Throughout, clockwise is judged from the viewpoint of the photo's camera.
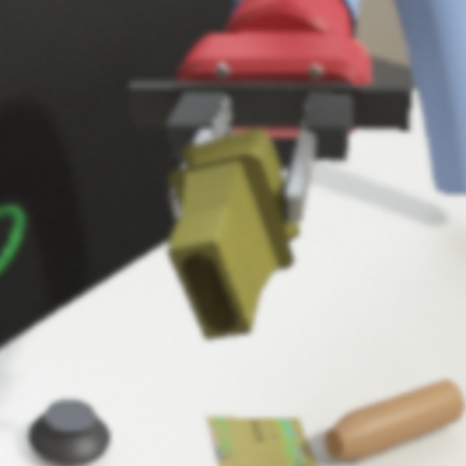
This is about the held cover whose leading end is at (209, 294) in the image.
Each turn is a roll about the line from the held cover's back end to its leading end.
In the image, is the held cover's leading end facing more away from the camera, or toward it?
Toward
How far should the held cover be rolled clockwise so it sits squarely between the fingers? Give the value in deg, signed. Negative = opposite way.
16
